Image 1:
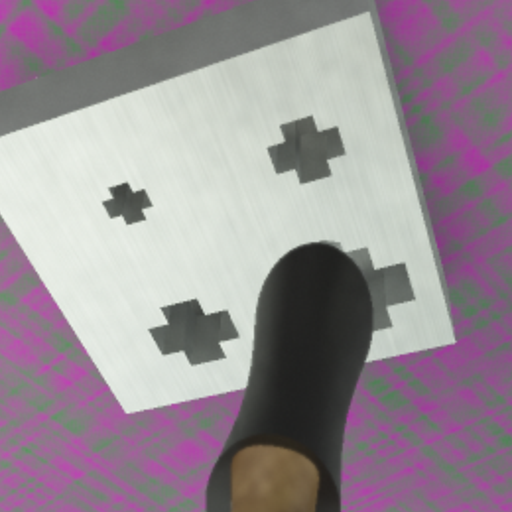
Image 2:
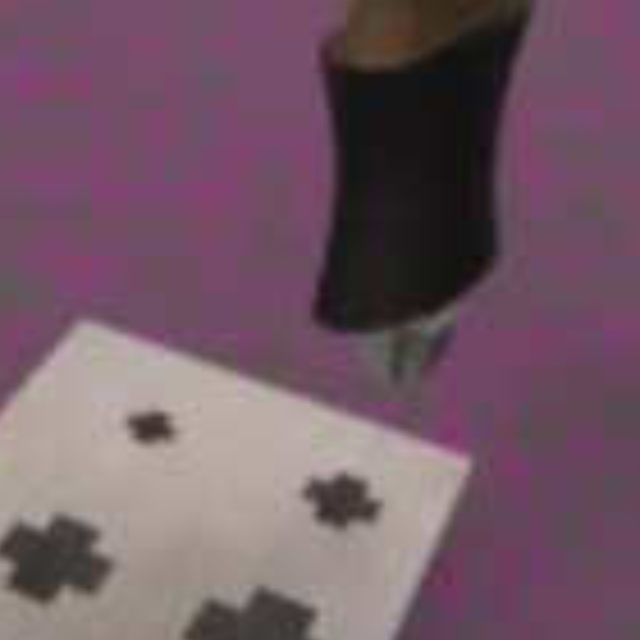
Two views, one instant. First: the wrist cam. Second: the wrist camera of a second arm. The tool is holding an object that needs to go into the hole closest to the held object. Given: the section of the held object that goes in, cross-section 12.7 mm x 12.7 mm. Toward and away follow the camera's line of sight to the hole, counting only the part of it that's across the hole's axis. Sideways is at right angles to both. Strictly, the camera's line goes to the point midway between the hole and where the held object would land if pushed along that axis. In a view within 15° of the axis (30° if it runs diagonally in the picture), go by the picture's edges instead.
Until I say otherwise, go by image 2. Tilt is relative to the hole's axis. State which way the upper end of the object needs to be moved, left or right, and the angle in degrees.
Right, 9.6 degrees

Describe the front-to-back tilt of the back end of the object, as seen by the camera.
Leaning away from the camera

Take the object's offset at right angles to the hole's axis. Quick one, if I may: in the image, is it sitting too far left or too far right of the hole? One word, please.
right

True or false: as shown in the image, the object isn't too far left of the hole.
True

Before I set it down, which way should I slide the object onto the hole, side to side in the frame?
Left

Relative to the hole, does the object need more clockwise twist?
No.

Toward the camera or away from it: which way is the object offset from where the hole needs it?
Toward

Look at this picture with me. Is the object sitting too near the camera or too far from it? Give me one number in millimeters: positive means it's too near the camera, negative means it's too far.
+2.0 mm
